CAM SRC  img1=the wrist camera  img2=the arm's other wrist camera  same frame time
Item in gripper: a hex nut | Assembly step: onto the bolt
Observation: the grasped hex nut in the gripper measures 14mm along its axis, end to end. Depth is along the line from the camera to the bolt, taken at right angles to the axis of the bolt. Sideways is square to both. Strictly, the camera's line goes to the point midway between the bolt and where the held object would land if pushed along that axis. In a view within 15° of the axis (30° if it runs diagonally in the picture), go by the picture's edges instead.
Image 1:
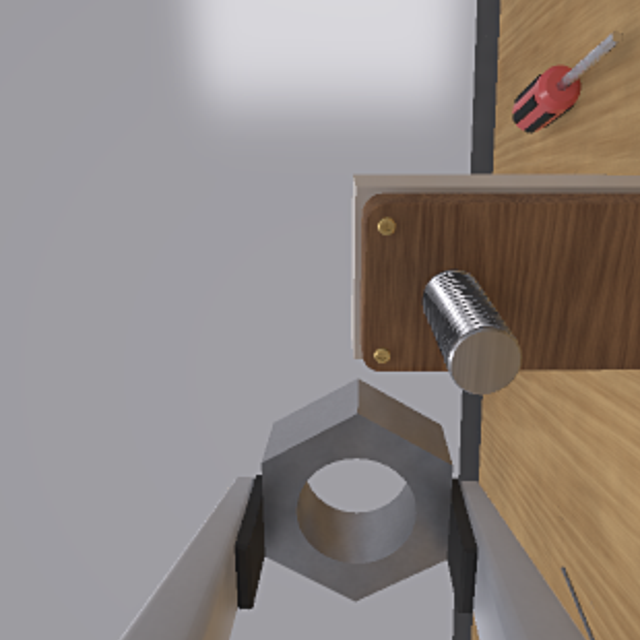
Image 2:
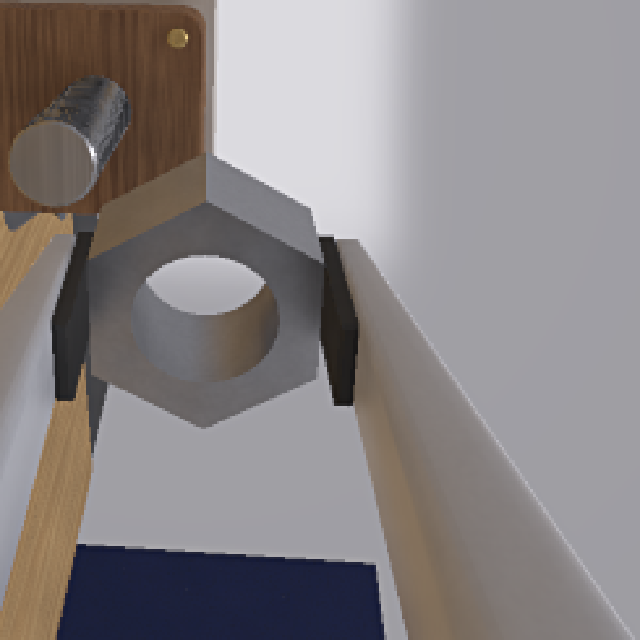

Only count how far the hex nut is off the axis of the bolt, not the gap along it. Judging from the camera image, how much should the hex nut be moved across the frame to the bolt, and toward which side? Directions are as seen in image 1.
27 mm toward the right
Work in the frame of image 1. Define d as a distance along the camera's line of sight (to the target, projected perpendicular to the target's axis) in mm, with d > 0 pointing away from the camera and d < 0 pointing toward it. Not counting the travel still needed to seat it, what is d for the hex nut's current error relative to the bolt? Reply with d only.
-9
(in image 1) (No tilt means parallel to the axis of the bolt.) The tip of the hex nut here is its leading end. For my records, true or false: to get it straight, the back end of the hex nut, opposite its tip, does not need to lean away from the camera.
False
